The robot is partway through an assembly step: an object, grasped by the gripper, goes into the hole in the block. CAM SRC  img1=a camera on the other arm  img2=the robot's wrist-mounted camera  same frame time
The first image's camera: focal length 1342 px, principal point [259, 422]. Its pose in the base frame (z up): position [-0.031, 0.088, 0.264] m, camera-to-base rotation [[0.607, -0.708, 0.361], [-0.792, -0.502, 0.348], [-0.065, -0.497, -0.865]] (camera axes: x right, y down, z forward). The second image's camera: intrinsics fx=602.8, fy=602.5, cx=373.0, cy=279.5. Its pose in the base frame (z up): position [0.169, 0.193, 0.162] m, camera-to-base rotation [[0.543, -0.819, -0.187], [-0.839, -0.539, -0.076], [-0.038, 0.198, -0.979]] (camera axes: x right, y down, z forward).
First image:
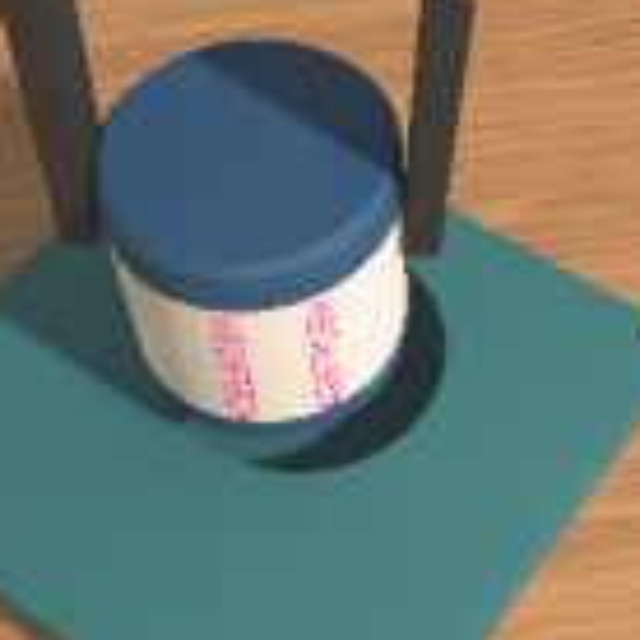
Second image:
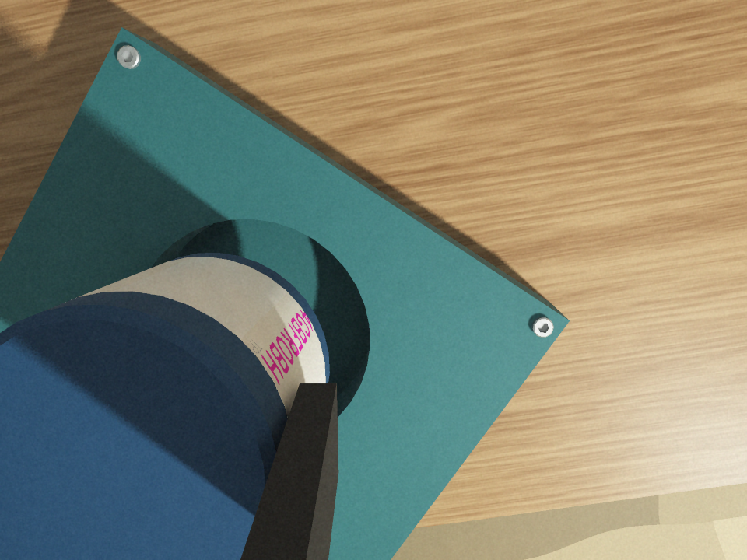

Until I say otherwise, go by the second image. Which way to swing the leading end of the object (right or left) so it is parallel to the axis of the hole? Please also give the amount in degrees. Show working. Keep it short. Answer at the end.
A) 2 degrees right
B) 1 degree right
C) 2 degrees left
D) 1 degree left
Leading end at [220, 361]
50 mm back along its center line: [135, 446]
If it were straight, that would be at [145, 448]
The difference has a component of 9.5 px left
At about 5.18 px/mm, that's 9.5 / 5.18 = 1.8 mm
Its back end leans asin(1.8 / 50) = 2° that way, so its leading end points right
So: C
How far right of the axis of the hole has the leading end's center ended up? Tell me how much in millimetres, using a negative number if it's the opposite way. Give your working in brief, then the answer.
Leading end at [220, 361], hole at [250, 338]
Gap along the axis ≈ 11.2 mm
Pushed straight in, it lands at [231, 348]
Its miss has a component of 19.4 px left
Scale that way ≈ 3.43 px/mm
Offset = 19.4 / 3.43 = 5.7 mm
So: -5.7
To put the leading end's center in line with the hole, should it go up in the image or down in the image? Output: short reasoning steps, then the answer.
Leading end at [220, 361], hole at [250, 338]
Gap along the axis ≈ 11.2 mm
Pushed straight in, it lands at [231, 348]
Its miss has a component of 10.3 px down in the image
Scale that way ≈ 3.32 px/mm
Offset = 10.3 / 3.32 = 3.1 mm
So: up
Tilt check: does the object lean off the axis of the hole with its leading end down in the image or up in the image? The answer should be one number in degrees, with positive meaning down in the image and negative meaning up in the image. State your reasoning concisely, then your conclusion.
Leading end at [220, 361]
50 mm back along its center line: [135, 446]
If it were straight, that would be at [145, 448]
The difference has a component of 1.3 px up in the image
At about 4.88 px/mm, that's 1.3 / 4.88 = 0.3 mm
Its back end leans asin(0.3 / 50) = 0° that way
So: 0
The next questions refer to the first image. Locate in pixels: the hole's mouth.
[300, 344]
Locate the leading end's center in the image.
[273, 328]
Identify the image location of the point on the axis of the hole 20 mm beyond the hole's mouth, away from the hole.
[297, 295]
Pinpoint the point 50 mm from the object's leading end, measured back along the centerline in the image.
[250, 186]
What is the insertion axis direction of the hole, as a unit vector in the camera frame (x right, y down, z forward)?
[0.07, 0.50, 0.87]
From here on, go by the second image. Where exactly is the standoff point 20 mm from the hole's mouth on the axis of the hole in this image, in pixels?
[231, 361]
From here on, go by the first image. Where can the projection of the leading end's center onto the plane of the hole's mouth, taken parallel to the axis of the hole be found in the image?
[276, 354]
